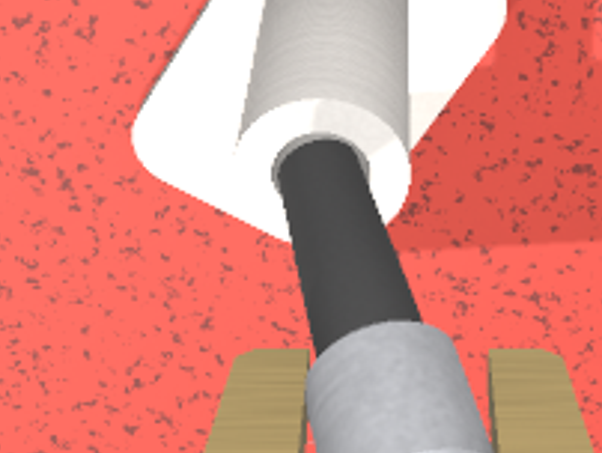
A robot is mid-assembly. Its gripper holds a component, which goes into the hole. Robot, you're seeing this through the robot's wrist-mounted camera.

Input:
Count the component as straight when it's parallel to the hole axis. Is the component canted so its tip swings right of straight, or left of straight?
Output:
Left
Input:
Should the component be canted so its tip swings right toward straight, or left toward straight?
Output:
Right
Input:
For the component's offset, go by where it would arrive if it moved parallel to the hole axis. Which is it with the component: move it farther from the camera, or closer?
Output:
Move it farther from the camera, 3 mm.
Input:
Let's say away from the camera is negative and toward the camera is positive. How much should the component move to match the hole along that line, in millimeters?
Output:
-3 mm
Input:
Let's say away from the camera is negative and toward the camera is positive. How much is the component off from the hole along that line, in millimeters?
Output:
+3 mm
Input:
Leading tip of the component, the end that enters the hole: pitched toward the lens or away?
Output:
Toward the lens
